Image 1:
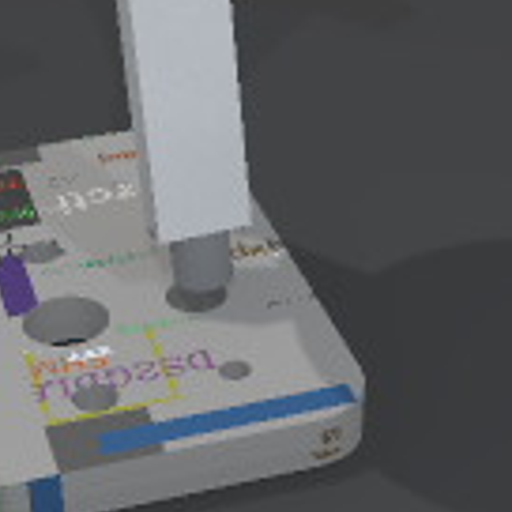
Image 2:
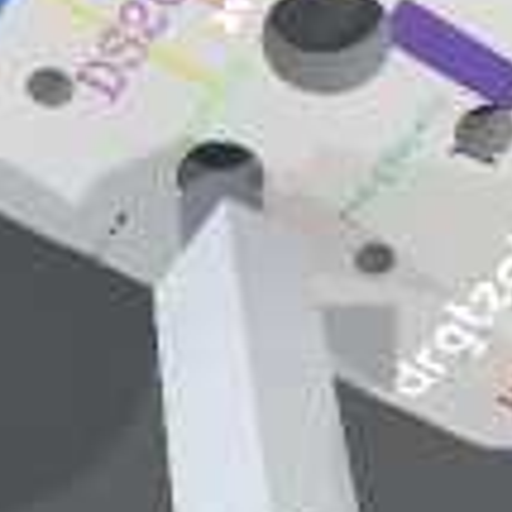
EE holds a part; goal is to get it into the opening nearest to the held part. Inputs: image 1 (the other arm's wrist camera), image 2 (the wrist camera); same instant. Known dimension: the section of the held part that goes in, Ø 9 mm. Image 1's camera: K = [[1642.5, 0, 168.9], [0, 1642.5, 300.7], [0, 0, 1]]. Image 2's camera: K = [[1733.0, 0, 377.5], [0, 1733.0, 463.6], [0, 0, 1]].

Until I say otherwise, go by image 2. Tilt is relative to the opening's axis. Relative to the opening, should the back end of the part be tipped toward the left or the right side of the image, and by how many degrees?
Toward the left side, 6 degrees
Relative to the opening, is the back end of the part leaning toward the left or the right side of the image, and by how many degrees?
Toward the right side, 6 degrees
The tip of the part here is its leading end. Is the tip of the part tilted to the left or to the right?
The tip is tilted to the left.
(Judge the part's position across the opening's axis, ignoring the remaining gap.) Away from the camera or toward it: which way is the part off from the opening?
away
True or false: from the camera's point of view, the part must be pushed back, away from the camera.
False
